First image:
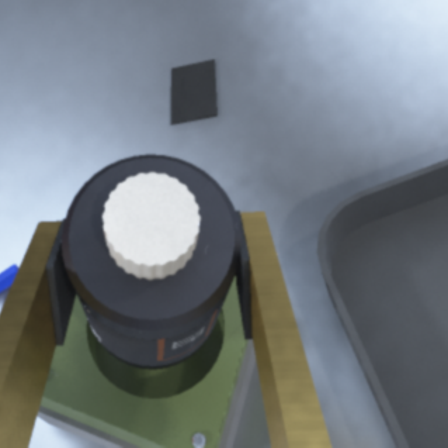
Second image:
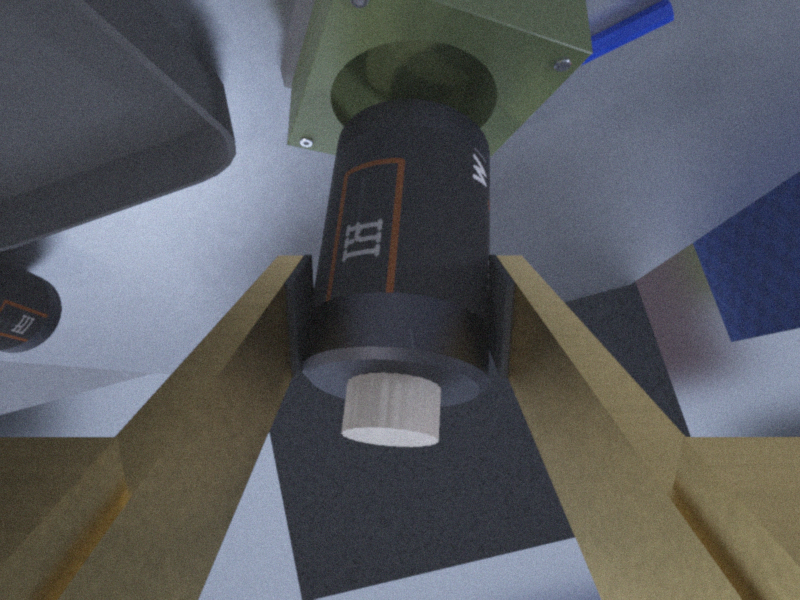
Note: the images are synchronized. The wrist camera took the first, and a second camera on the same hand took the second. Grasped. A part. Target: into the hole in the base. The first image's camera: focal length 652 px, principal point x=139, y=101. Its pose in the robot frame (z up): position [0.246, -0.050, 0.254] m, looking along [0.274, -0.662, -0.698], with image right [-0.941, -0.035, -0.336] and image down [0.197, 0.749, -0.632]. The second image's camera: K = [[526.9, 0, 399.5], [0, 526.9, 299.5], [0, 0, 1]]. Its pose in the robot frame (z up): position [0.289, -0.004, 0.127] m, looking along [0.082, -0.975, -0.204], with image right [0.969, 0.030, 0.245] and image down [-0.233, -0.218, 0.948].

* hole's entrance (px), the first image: x=155, y=324
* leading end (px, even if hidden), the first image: x=151, y=300
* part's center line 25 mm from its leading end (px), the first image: x=151, y=281
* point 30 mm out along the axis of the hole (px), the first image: x=148, y=294
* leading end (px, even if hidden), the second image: x=413, y=151
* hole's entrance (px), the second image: x=413, y=103
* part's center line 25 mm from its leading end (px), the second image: x=407, y=222
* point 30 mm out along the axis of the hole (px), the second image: x=414, y=193
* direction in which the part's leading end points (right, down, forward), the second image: [0.08, -0.90, 0.42]
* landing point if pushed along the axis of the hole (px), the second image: x=413, y=111
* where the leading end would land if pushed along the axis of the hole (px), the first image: x=154, y=313
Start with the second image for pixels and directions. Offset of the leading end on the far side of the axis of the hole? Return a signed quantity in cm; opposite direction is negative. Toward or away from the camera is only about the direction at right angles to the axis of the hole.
0.37
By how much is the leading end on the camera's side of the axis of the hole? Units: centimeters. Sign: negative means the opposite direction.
-0.37
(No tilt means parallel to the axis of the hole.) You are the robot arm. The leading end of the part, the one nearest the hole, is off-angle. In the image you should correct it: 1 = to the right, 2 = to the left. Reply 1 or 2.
2
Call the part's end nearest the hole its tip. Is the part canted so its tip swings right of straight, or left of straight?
Right
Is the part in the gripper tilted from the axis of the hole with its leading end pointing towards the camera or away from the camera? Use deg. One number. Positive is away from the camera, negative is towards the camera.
7
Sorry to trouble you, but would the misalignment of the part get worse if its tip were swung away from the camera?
Yes
